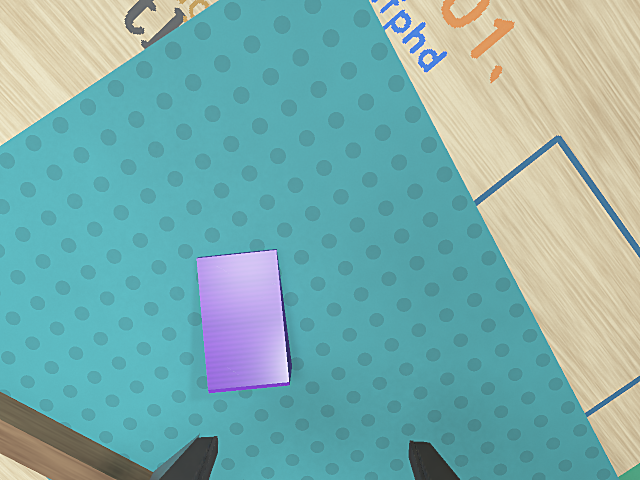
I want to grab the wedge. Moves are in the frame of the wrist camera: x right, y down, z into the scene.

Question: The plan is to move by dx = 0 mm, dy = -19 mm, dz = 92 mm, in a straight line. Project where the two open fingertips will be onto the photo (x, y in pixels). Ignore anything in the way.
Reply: (257, 332) and (374, 334)

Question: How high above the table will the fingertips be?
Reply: -2 mm

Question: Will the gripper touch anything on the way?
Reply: Yes.

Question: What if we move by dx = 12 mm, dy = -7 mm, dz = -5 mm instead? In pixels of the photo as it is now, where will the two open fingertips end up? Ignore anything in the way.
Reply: (250, 431) and (448, 435)
